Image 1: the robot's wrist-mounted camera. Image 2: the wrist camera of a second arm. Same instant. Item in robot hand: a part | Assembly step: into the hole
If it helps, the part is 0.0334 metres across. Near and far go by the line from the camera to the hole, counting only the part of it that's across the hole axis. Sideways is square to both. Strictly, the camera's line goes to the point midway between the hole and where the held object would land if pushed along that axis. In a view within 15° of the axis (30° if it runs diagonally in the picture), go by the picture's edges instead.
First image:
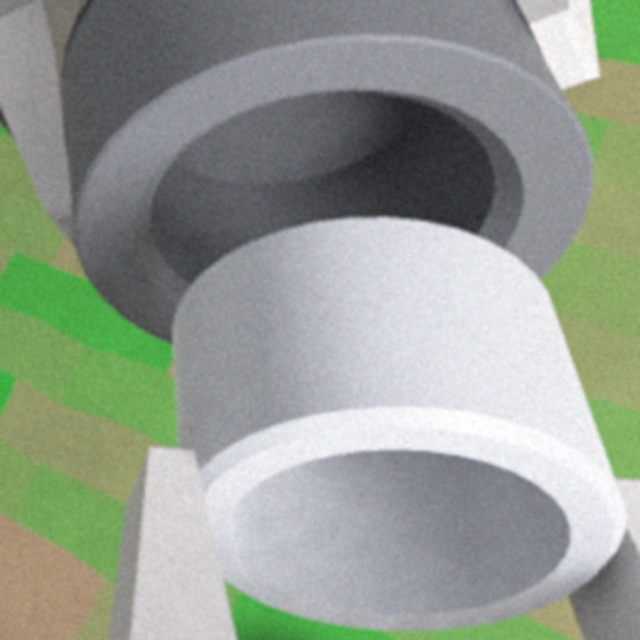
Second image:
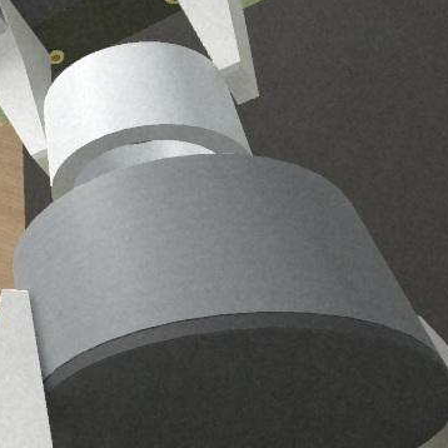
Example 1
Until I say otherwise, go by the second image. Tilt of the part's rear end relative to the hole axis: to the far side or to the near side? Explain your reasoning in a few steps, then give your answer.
Leading end at [150, 187]
20 mm back along its center line: [132, 105]
If it were straight, that would be at [124, 108]
The difference has a component of 1.9 px to the near side
At about 3.57 px/mm, that's 1.9 / 3.57 = 0.5 mm
Its rear end leans asin(0.5 / 20) = 1° that way, so its leading end points to the far side
Final answer: Near side
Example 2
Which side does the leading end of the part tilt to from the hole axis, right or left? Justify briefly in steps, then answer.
Leading end at [150, 187]
20 mm back along its center line: [132, 105]
If it were straight, that would be at [124, 108]
The difference has a component of 7.9 px right
At about 5.45 px/mm, that's 7.9 / 5.45 = 1.4 mm
Its rear end leans asin(1.4 / 20) = 4° that way, so its leading end points left
Final answer: Left
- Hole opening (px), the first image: [320, 225]
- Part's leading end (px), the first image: [354, 339]
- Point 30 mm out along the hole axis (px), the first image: [392, 483]
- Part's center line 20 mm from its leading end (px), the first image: [391, 530]
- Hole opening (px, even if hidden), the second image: [174, 259]
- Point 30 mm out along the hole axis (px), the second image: [131, 125]
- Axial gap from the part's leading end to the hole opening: 14.7 mm
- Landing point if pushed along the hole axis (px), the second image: [173, 259]
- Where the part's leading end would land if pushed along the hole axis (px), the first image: [322, 225]
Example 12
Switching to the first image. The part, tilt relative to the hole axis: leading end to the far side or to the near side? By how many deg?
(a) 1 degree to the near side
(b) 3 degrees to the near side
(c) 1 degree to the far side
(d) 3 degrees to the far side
d
